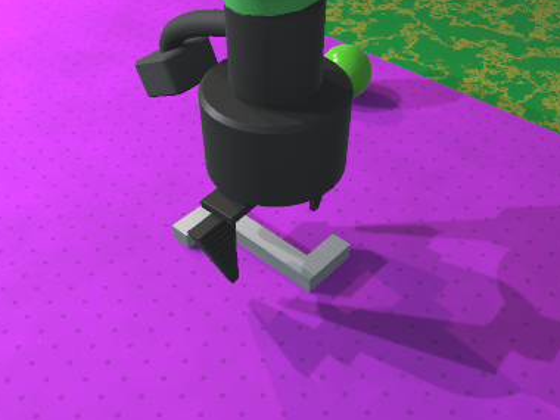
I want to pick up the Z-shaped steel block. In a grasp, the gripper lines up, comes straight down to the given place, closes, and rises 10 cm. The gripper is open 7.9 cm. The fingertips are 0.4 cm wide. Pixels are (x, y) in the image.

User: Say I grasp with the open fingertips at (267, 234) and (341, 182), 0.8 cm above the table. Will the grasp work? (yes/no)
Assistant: no
